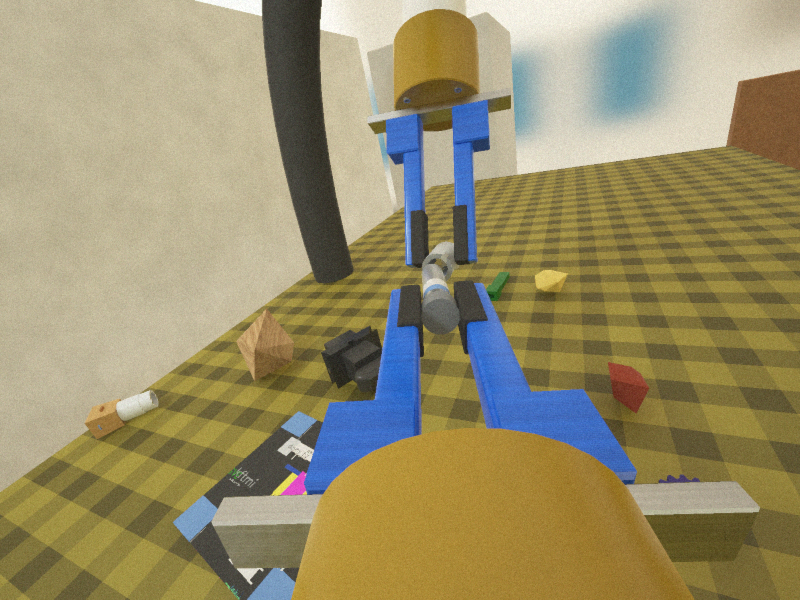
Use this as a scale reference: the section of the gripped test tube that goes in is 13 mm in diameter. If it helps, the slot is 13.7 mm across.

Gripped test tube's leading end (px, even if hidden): (432, 273)
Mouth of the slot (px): (437, 269)
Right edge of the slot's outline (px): (447, 269)
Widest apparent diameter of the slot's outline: 22 px
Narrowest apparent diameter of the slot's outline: 21 px
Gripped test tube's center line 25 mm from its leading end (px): (434, 284)
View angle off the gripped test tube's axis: 13.2°
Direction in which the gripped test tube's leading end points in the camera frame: [0.04, -0.30, 0.95]
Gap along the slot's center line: 7 mm
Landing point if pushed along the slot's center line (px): (434, 270)
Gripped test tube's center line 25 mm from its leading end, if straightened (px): (424, 285)
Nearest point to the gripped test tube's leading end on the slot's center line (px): (435, 271)

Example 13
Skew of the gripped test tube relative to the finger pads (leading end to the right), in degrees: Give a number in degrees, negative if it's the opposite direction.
-0.7

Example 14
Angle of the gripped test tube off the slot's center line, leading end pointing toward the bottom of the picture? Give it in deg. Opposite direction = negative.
2.9

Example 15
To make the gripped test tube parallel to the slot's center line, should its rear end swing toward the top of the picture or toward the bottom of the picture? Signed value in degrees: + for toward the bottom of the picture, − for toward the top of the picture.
2.9

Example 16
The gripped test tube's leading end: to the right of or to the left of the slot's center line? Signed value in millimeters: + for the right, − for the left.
-2

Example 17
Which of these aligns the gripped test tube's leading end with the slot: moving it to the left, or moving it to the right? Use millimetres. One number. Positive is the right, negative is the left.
2
